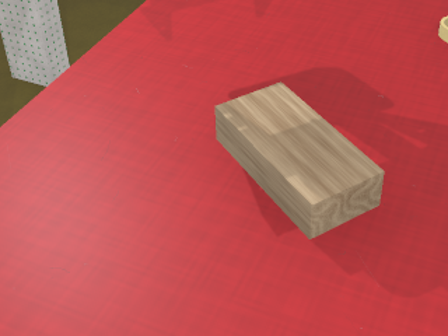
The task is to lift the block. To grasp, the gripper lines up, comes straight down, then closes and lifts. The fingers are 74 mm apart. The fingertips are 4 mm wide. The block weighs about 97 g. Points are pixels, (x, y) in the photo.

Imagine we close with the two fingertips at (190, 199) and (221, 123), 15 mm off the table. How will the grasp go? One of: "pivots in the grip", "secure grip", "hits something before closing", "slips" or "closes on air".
hits something before closing
